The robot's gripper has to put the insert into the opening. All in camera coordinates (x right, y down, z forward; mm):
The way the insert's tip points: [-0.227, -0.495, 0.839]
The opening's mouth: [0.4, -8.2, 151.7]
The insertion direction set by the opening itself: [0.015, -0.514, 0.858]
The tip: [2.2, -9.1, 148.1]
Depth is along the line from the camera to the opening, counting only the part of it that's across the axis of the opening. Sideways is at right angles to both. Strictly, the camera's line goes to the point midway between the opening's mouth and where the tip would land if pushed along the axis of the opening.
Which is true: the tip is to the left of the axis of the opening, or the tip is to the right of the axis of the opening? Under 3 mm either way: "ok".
ok
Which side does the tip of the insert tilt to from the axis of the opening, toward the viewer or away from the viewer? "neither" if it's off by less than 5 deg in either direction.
neither
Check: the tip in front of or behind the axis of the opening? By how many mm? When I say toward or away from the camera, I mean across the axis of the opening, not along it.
In front, 2.6 mm
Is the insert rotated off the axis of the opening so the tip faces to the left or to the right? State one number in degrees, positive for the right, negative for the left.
-14.0
